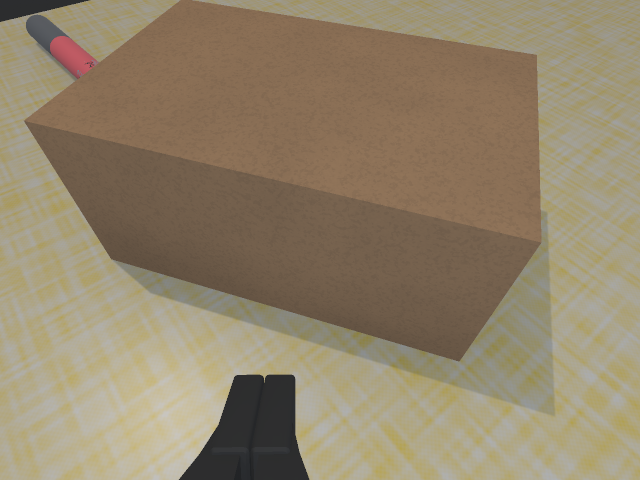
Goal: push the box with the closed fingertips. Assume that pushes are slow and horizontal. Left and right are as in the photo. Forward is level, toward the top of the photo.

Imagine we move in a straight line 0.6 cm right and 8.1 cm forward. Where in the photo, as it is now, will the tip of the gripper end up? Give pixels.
(301, 159)

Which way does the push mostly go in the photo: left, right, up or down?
up

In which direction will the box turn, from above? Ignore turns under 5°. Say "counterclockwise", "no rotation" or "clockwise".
no rotation

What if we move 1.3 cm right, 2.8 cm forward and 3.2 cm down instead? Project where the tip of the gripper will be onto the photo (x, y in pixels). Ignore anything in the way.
(322, 344)

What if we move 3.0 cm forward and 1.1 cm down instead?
(277, 307)

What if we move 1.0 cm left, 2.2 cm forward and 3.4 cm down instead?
(248, 365)

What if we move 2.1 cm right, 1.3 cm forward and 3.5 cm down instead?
(348, 398)

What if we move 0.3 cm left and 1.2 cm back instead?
(243, 465)
